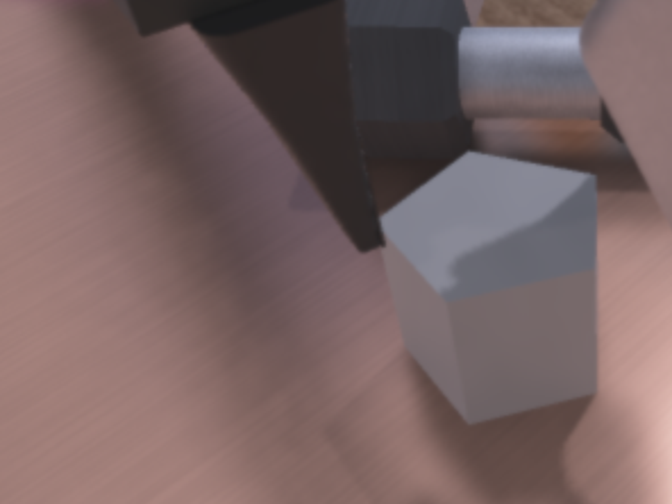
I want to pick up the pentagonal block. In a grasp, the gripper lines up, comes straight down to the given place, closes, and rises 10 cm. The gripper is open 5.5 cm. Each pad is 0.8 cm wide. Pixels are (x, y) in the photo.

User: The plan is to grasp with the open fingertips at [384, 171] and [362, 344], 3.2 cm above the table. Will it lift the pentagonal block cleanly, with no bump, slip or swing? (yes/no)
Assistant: no
